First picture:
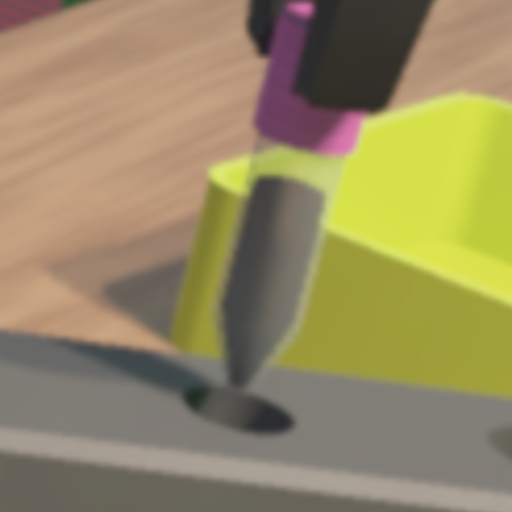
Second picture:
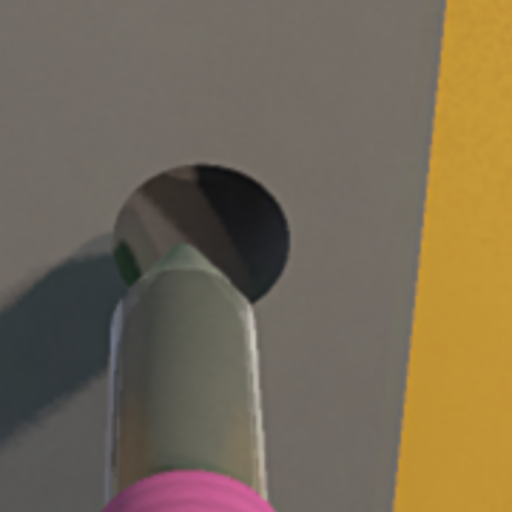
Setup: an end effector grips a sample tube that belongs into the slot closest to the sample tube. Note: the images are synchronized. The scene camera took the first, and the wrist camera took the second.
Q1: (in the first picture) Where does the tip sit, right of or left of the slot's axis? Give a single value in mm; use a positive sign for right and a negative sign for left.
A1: -0.7
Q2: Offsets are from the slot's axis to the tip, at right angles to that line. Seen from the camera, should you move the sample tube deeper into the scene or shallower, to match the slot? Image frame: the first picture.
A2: Shallower
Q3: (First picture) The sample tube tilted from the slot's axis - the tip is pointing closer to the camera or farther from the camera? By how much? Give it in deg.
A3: farther, 1.1°
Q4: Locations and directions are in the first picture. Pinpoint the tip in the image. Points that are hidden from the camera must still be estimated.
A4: (236, 390)
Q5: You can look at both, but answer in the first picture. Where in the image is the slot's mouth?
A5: (238, 410)
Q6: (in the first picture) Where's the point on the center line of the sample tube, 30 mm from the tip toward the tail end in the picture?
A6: (298, 156)
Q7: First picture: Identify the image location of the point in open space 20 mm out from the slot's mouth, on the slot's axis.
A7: (277, 254)
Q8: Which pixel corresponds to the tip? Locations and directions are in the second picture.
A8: (182, 258)
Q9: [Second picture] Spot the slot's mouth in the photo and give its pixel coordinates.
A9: (201, 242)
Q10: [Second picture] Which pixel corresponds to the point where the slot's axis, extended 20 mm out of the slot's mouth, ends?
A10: (200, 404)
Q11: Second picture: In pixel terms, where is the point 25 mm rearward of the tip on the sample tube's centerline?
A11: (185, 473)
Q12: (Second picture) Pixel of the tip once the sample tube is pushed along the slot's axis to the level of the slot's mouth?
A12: (182, 244)
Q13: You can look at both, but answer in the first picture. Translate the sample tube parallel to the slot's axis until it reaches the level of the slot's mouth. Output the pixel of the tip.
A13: (233, 405)
